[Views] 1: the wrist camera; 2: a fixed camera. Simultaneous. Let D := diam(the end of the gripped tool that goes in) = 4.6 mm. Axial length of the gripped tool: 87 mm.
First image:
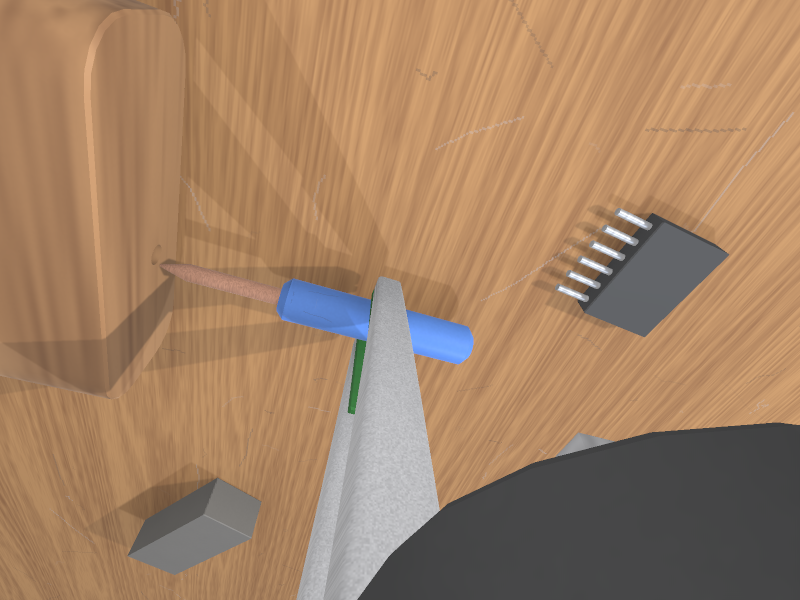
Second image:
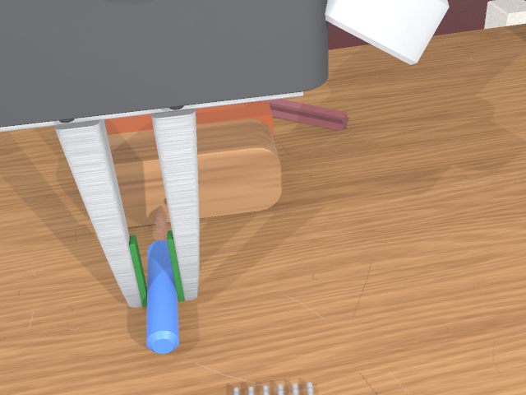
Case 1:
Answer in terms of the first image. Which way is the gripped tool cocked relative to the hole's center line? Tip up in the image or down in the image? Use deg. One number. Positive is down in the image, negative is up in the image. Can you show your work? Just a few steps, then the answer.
Tip at [160, 265]
50 mm back along its center line: [347, 314]
If it were straight, that would be at [347, 316]
The difference has a component of 1.4 px up in the image
At about 3.57 px/mm, that's 1.4 / 3.57 = 0.4 mm
Its tail end leans asin(0.4 / 50) = 0° that way
Answer: 0

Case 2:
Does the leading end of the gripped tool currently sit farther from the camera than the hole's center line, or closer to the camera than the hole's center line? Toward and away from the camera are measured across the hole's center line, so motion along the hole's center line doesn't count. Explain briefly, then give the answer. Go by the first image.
The first image: tip at [160, 265], hole at [156, 254]
The second image: tip at [160, 206], hole at [169, 201]
Let g be the gap along the axis, d the offset away from the first image's camera, and s the offset downward in the first image
s ≈ 2.3 mm
In the first image it looks 1.5 mm out along the axis: 0.94 g + 0.34 d = 1.5
In the second image it looks 2.0 mm out along the axis: 0.56 g + 0.71 d - 0.42 s = 2.0
Solving: g = 0.1 mm, d = 4.1 mm
Answer: Farther
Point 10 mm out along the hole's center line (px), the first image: [197, 266]
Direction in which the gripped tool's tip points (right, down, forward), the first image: [-0.94, -0.26, -0.19]
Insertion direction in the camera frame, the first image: [-0.94, -0.27, -0.18]
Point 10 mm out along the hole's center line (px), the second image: [169, 213]
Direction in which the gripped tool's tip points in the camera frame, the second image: [-0.13, -0.57, 0.81]
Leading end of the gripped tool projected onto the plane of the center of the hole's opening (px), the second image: [160, 205]
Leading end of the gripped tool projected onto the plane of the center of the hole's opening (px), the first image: [159, 265]

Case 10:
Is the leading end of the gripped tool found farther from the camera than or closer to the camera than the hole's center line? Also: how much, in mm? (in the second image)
2.4 mm farther

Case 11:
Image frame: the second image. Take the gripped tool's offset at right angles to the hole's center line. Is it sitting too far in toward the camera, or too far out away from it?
Too far out away from it
